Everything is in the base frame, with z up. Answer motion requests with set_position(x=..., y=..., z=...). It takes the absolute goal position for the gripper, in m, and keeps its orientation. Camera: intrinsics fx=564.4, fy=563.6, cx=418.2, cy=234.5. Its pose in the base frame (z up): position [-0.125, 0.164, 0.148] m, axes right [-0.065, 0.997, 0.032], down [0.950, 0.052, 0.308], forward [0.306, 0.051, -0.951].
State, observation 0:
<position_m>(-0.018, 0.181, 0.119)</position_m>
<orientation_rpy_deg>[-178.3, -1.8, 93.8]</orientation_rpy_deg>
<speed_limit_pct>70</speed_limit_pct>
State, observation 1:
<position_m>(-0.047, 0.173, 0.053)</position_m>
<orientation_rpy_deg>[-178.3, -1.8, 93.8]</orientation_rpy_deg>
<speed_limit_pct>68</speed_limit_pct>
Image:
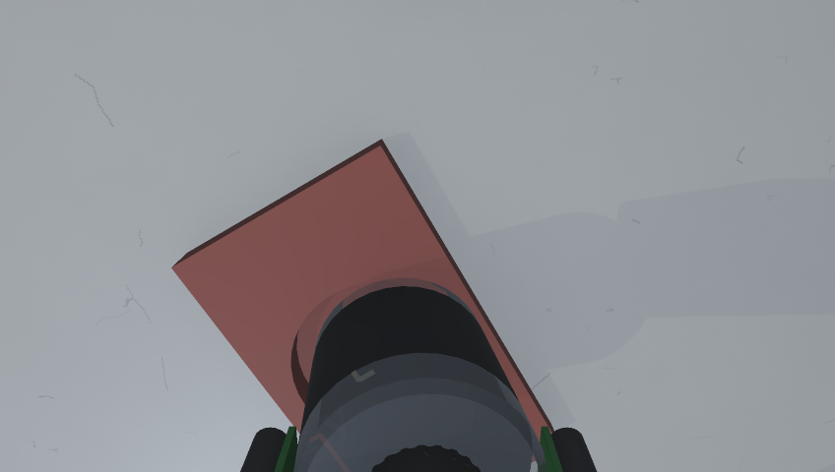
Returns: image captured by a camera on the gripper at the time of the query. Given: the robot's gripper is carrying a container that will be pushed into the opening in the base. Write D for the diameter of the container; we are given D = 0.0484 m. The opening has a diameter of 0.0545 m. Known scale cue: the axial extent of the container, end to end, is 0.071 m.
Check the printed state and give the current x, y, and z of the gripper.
(-0.047, 0.173, 0.053)
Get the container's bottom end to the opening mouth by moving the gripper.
set_position(x=-0.040, y=0.168, z=0.047)
